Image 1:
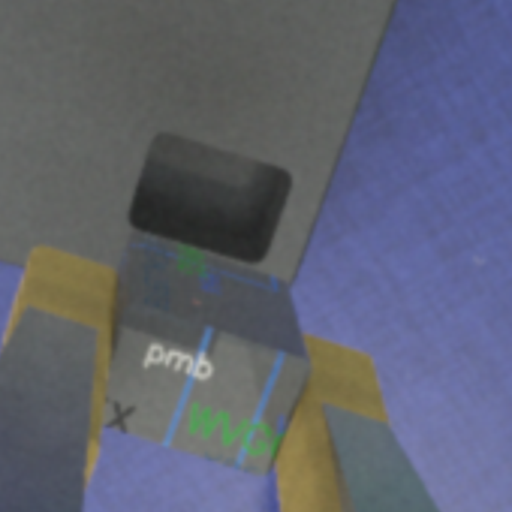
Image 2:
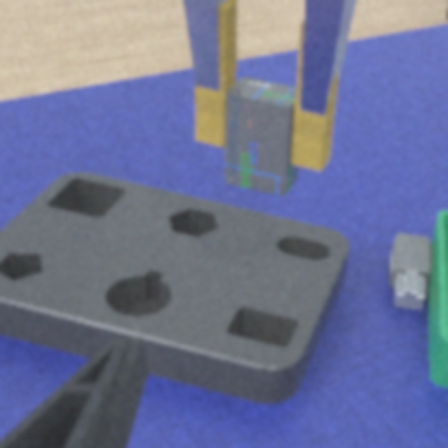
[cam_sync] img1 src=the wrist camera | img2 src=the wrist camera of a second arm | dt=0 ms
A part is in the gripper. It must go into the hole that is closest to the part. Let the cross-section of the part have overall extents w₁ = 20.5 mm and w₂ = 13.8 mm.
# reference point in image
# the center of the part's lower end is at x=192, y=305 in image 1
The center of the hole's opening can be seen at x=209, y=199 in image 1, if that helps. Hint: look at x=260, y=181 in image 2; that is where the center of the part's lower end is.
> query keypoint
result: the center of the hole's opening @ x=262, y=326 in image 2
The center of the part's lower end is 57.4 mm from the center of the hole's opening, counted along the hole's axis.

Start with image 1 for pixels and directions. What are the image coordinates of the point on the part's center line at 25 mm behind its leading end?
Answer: x=198, y=377

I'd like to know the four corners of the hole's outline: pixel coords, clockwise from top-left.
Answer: x=155, y=128, x=296, y=172, x=262, y=268, x=123, y=225

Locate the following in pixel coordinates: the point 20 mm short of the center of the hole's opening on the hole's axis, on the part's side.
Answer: x=212, y=237

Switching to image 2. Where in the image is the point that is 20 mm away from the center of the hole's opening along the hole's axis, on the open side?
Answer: x=265, y=282

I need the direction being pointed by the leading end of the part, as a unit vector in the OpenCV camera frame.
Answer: [-0.10, 0.77, 0.63]

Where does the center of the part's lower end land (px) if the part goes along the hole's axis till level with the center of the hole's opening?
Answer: x=253, y=320

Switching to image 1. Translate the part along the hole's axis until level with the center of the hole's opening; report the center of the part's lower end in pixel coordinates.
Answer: x=188, y=179

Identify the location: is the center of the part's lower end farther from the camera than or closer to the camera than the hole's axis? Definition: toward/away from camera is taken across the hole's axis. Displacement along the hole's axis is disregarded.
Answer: closer

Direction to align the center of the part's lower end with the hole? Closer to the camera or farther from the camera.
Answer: farther

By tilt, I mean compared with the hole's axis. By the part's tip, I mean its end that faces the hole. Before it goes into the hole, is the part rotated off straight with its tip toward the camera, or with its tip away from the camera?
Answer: It's rotated with its tip away from the camera.

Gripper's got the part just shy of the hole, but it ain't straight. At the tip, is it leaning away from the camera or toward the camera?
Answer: Away

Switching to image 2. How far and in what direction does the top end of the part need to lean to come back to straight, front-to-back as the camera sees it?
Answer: 2° toward the camera
